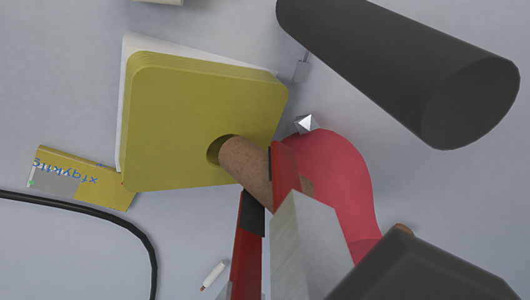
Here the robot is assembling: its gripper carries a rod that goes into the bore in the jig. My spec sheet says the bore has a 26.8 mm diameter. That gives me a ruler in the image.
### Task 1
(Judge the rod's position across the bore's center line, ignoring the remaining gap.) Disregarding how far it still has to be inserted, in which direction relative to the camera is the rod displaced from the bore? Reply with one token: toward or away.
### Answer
away

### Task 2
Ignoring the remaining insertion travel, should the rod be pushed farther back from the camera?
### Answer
No.

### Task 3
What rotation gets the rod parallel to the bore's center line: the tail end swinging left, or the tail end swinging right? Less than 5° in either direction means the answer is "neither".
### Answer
left

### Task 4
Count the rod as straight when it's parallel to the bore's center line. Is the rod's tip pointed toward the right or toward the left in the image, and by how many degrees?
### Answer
Toward the left, 12°

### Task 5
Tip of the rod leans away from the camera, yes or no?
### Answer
Yes

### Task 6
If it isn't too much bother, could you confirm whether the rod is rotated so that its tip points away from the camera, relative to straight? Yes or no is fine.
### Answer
Yes

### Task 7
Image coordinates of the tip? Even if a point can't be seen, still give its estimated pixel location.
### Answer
(234, 152)

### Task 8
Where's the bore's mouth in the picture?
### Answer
(226, 151)

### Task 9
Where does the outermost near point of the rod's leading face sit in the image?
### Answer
(226, 141)

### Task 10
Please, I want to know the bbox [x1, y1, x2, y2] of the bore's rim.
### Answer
[207, 135, 244, 166]

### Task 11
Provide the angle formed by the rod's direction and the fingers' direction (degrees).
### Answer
34°

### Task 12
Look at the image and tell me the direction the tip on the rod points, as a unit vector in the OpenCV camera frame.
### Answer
[-0.56, -0.37, 0.74]

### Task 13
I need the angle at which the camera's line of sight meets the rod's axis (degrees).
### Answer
38°

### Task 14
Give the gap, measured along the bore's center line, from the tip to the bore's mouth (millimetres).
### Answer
2.9 mm

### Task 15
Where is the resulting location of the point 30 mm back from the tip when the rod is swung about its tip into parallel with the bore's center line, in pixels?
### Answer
(252, 181)

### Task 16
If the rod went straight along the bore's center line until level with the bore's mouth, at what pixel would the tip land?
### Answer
(232, 150)
